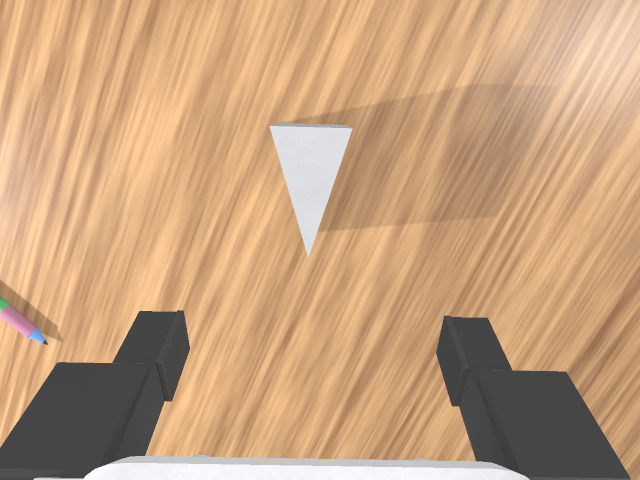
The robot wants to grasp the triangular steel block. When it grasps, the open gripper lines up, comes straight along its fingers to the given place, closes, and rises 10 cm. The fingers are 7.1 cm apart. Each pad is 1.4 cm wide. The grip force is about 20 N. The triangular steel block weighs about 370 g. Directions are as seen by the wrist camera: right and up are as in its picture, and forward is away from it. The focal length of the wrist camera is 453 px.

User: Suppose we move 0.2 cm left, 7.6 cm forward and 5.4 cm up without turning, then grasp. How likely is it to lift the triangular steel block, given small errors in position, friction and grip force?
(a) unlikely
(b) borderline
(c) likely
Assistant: b
